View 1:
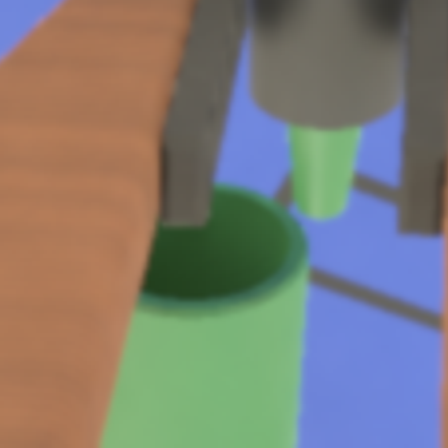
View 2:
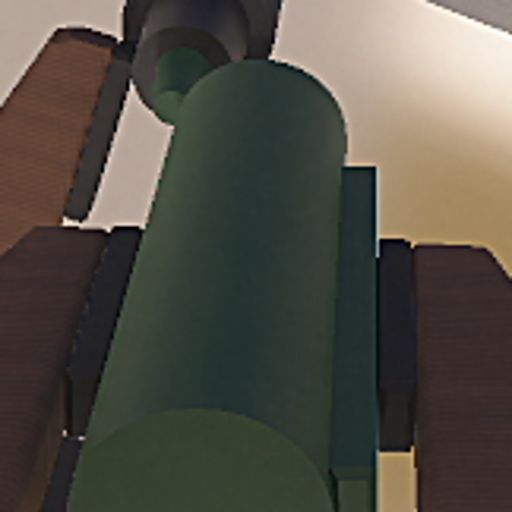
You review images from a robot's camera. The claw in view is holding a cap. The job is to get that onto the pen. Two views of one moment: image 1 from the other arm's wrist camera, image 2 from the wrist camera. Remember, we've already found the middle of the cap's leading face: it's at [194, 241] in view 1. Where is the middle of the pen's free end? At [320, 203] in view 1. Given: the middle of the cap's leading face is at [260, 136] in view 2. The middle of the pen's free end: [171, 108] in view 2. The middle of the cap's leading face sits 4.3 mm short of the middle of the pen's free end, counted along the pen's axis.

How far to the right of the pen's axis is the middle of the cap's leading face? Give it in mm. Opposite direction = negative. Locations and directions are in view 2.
7.6

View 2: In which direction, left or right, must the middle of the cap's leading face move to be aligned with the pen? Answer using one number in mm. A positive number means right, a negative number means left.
-7.6

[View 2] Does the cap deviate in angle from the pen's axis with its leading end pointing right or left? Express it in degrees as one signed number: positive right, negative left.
-1
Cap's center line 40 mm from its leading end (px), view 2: [207, 476]
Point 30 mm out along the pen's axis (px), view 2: [108, 293]
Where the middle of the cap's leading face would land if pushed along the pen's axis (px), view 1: [196, 178]
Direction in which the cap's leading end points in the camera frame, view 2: [0.00, -0.29, 0.96]

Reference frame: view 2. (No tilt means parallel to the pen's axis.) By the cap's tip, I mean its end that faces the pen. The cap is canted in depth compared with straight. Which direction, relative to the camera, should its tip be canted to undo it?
Away from the camera

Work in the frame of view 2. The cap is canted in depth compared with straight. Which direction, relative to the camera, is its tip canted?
Toward the camera
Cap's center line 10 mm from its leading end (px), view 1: [185, 391]
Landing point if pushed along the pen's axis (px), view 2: [264, 115]
